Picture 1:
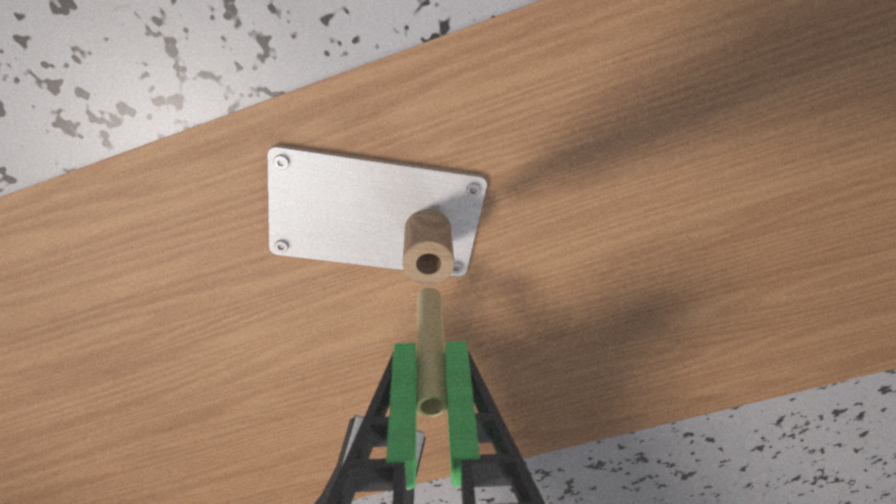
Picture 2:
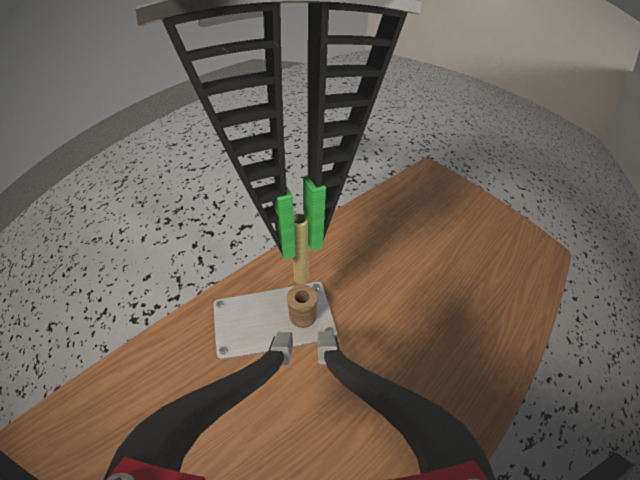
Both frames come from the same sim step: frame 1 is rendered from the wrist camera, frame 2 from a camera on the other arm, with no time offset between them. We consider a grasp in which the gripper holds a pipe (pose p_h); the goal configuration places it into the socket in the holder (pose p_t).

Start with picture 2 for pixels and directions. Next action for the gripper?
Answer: It's lined up and straight, so push it straight in.
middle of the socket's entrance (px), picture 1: [428, 264]
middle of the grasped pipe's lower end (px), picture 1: [429, 297]
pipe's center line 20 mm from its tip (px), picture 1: [430, 335]
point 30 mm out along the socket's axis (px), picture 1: [429, 313]
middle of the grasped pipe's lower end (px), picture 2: [301, 278]
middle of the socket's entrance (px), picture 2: [302, 296]
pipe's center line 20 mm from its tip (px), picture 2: [300, 257]
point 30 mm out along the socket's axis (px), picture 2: [300, 269]
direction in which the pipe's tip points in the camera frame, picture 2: [-0.02, 0.66, 0.75]
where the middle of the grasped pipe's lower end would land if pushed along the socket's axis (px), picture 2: [302, 296]
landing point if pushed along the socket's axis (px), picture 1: [428, 264]
